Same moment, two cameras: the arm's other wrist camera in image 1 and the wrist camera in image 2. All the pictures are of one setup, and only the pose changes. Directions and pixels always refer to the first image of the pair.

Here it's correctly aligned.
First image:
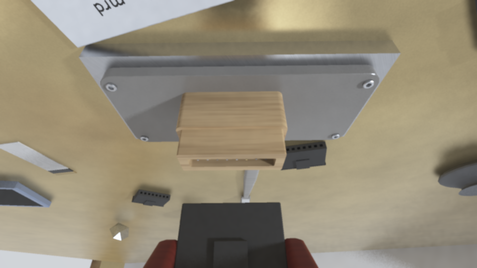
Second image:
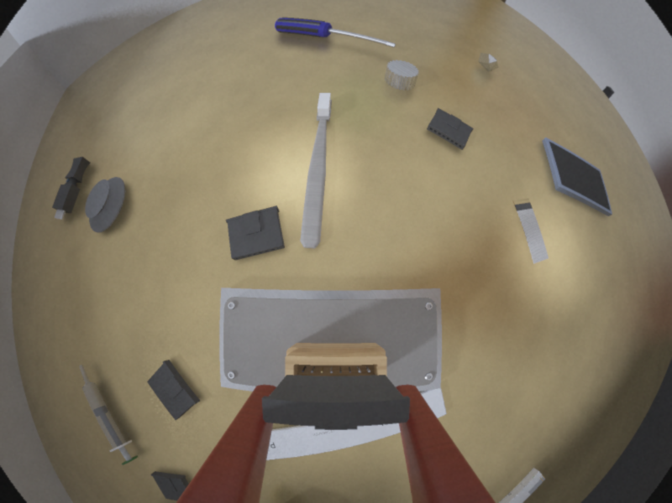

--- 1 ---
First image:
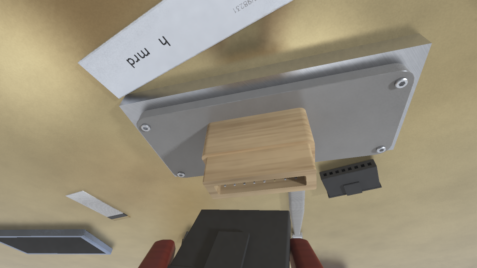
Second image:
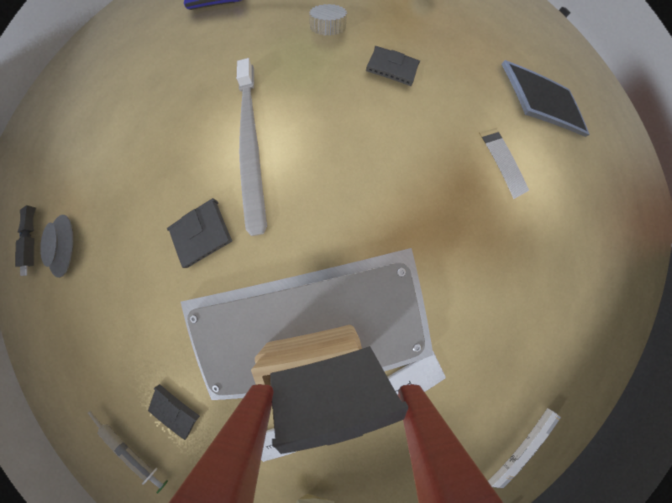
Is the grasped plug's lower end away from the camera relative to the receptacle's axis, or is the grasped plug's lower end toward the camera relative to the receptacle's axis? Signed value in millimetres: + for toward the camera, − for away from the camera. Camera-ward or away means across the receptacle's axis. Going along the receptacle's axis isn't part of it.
-8.0

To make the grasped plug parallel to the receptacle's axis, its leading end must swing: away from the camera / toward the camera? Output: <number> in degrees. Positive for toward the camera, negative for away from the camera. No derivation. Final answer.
24
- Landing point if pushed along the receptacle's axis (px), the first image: [244, 195]
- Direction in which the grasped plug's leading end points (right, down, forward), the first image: [0.23, -0.37, 0.90]
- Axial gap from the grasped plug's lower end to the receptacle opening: 9.1 mm

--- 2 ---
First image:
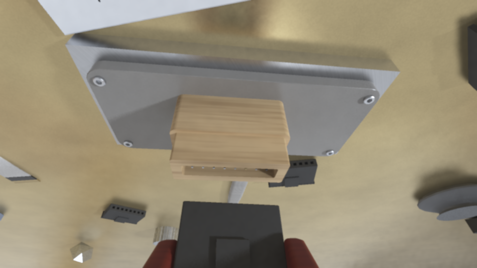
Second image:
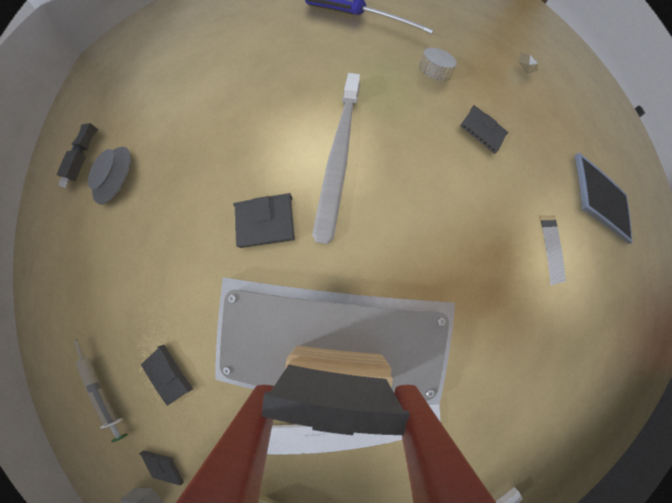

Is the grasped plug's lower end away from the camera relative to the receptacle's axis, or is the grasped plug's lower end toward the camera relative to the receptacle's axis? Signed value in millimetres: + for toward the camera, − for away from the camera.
-7.9

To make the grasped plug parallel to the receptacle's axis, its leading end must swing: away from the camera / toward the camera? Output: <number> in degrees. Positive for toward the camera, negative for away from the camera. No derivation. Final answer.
1
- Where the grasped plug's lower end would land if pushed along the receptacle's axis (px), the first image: [231, 181]
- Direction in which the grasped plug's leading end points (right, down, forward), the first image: [-0.02, -0.77, 0.64]
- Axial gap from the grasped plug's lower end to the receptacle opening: 10.5 mm

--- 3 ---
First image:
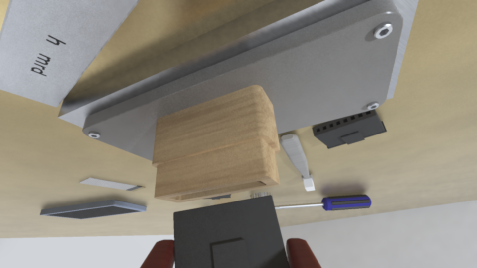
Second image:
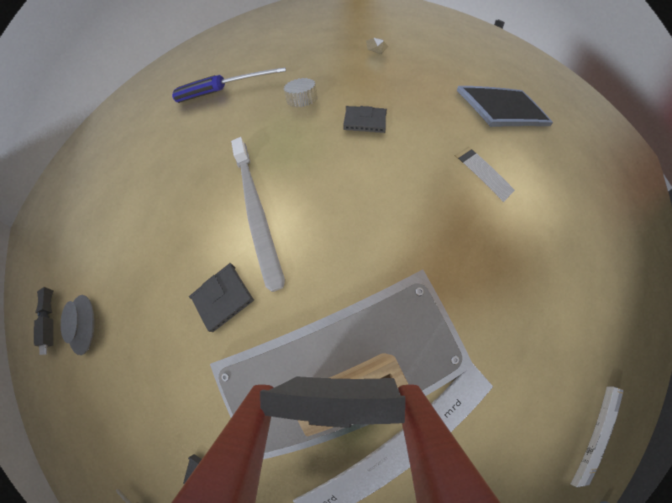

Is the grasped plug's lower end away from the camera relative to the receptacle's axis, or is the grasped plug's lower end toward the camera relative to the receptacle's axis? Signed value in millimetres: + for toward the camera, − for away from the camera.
-6.4

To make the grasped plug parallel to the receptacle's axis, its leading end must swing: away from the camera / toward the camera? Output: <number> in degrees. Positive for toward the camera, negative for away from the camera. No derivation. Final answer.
4
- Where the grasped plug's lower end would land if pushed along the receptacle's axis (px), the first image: [223, 194]
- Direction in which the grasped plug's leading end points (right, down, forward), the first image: [-0.17, -0.85, 0.49]
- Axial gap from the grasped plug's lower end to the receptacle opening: 3.9 mm

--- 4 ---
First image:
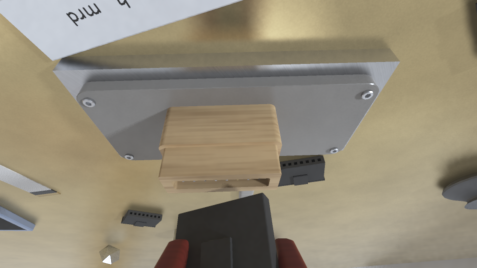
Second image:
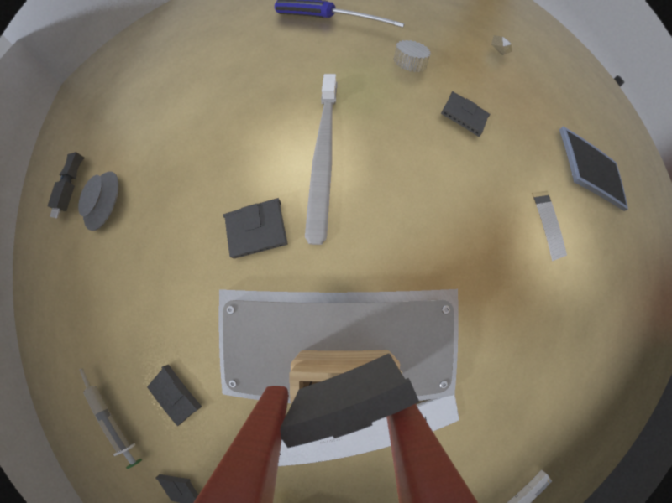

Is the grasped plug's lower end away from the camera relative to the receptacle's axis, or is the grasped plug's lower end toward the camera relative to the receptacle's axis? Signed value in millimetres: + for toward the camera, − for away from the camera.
-6.4

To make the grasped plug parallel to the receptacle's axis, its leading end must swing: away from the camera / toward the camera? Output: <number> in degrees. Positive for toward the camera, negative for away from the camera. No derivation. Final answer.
3
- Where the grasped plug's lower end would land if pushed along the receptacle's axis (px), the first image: [222, 190]
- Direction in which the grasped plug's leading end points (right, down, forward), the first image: [-0.05, -0.75, 0.65]
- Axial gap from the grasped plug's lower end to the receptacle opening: 6.5 mm
